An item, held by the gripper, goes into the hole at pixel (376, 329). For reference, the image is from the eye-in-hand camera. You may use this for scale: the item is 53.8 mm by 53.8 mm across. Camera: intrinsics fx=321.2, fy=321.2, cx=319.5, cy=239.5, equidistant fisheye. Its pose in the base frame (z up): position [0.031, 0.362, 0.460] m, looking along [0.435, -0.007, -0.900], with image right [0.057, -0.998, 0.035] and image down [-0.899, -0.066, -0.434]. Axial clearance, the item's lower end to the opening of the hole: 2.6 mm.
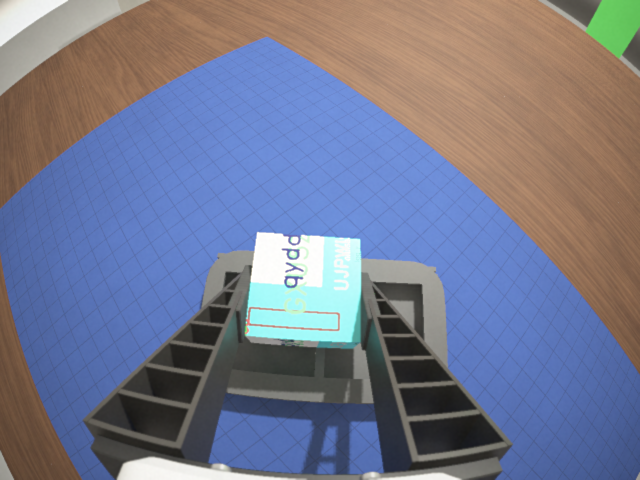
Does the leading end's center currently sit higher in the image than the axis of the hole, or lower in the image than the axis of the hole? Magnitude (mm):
17.2 mm higher

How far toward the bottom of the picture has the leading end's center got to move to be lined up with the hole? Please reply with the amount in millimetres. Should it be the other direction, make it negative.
17.2

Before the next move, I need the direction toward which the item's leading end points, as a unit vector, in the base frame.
[-0.02, 0.03, -1.00]

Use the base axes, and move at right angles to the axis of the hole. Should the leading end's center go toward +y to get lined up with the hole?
no

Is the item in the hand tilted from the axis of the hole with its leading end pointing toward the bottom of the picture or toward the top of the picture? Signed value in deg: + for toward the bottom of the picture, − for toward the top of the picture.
1

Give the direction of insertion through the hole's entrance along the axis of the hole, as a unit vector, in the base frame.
[0.00, 0.00, -1.00]

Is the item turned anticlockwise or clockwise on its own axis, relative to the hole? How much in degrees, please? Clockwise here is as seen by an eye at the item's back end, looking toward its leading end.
1° anticlockwise
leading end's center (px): (304, 298)
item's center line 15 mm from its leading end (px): (305, 289)
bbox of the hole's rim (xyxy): [323, 279, 424, 378]
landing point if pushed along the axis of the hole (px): (304, 299)
